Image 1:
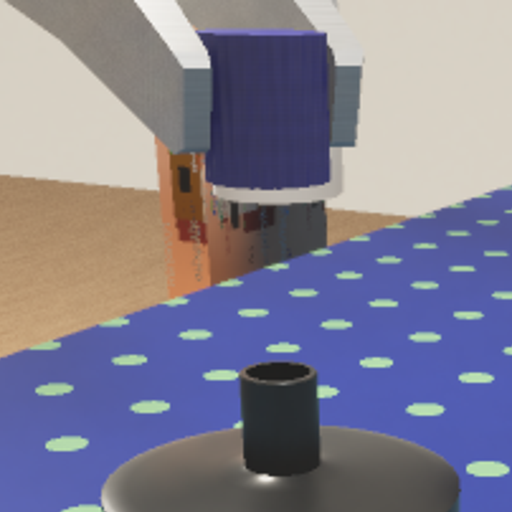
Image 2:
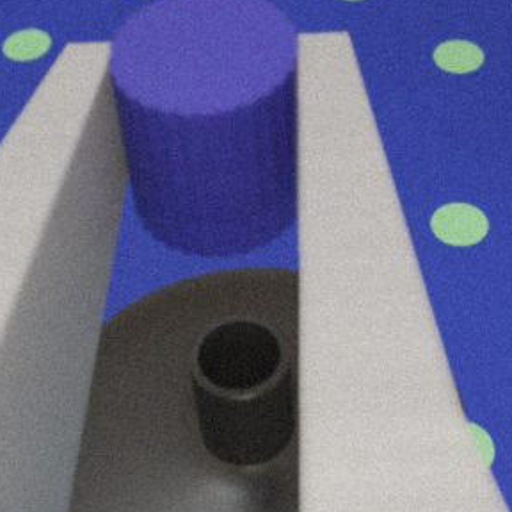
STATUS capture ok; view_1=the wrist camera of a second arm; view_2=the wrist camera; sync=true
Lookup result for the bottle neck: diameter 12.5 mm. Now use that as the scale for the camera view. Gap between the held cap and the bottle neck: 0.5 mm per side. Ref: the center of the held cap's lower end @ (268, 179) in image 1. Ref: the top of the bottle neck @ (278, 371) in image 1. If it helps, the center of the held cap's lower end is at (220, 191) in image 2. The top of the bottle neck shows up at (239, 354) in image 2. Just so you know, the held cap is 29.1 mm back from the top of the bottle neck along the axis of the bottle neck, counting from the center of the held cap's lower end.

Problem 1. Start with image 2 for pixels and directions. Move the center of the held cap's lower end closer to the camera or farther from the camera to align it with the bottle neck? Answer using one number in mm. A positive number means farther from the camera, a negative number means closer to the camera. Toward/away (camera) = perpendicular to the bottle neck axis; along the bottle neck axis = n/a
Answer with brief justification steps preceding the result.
Image 2: leading end at (220, 191), bottle neck at (239, 354)
Image 1: leading end at (268, 179), bottle neck at (278, 371)
Let g be the gap along the axis, d the offset away from image 2's camera, and s the offset to the right in image 2
s ≈ 0.1 mm
In image 2 it looks 17.1 mm out along the axis: 0.58 g + 0.81 d = 17.1
In image 1 it looks 27.9 mm out along the axis: 0.96 g - 0.26 d - 0.12 s = 27.9
Solving: g = 29.1 mm, d = 0.2 mm
Final answer: -0.2
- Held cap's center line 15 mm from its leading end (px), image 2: (207, 86)
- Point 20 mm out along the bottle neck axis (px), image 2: (226, 248)
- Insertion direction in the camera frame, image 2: [0.06, 0.71, 0.70]
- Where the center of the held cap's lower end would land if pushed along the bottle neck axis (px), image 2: (239, 353)
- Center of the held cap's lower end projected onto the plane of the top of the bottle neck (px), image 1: (277, 371)
